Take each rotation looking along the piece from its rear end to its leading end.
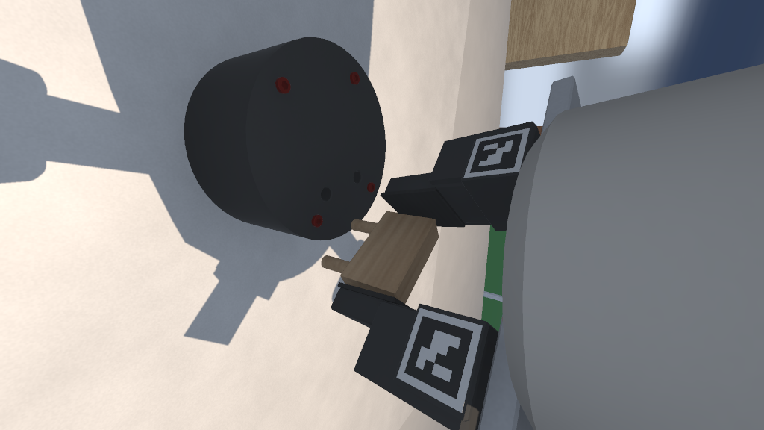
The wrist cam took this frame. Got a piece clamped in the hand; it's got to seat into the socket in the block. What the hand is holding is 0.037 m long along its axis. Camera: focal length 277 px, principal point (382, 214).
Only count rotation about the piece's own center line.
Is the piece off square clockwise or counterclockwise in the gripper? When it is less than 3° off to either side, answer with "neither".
Clockwise
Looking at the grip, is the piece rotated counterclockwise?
No
